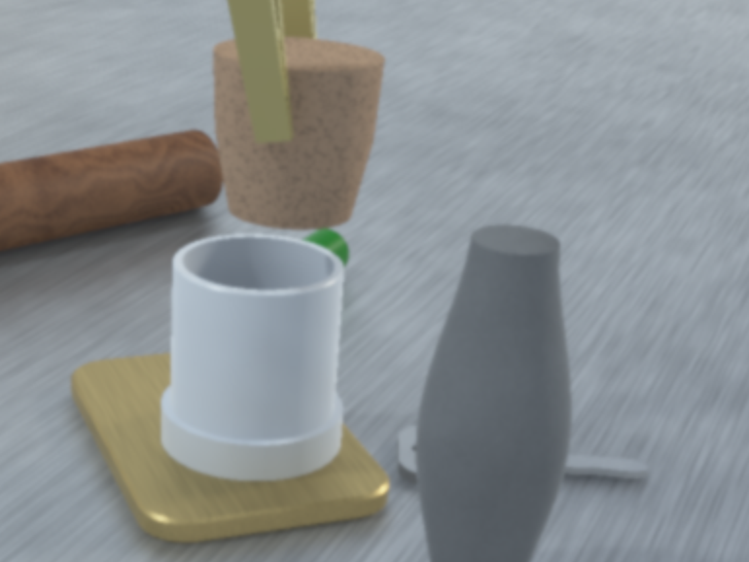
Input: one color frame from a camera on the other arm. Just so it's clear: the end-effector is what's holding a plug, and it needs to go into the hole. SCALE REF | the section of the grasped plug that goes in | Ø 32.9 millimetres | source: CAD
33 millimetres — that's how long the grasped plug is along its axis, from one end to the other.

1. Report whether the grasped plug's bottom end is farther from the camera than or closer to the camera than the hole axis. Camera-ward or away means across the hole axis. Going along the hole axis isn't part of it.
closer
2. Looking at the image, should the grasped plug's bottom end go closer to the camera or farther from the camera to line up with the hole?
farther
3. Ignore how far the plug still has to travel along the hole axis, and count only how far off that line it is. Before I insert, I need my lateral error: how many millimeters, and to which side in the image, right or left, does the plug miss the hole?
6.2 mm, right
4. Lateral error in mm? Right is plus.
6.2 mm
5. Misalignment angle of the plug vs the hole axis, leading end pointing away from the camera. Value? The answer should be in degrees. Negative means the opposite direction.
-2
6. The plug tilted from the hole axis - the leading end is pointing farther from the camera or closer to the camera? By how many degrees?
closer, 2 deg
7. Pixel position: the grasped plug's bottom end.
(290, 211)
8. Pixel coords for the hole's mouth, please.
(258, 262)
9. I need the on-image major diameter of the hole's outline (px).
153 px
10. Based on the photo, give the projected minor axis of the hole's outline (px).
53 px
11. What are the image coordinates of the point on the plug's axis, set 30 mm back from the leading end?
(298, 69)
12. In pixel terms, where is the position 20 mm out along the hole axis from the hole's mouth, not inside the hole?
(262, 174)
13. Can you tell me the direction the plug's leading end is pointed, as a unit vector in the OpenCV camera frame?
[-0.06, 0.93, 0.37]
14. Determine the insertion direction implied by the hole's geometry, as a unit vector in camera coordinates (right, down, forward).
[-0.06, 0.92, 0.39]
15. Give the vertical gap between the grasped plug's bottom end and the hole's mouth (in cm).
1.51 cm
